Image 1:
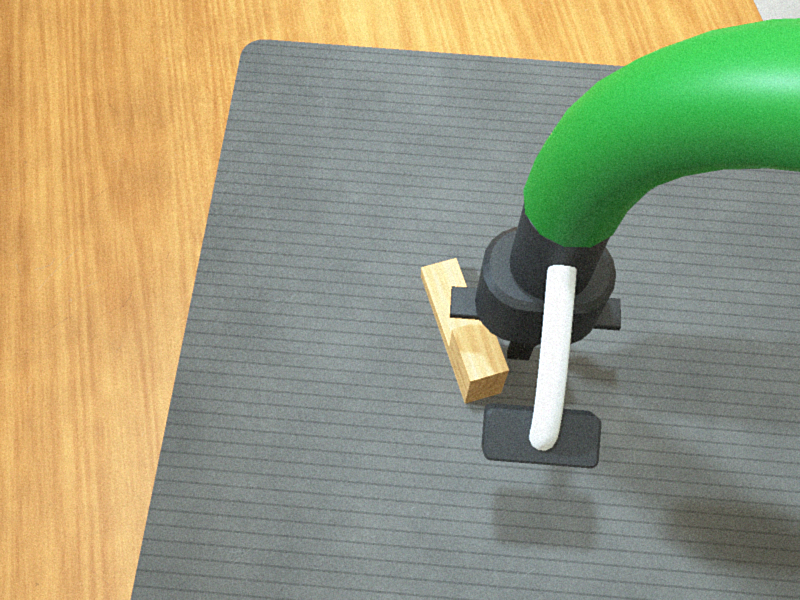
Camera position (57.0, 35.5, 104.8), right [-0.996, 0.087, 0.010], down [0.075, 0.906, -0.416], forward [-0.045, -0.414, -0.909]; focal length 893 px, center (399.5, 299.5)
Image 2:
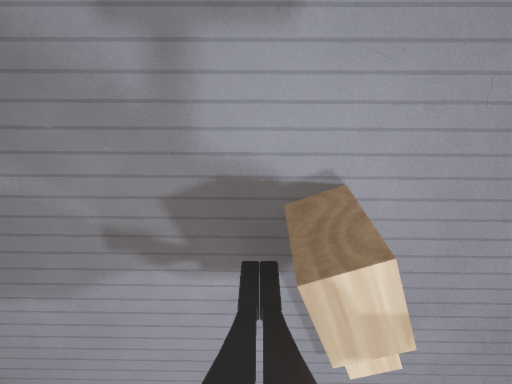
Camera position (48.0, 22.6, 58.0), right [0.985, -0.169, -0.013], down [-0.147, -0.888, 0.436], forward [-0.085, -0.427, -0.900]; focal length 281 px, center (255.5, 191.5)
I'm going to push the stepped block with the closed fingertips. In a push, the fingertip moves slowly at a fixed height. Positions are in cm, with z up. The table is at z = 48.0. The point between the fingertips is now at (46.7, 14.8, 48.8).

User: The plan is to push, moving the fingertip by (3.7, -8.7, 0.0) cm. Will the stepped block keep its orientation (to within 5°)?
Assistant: Yes
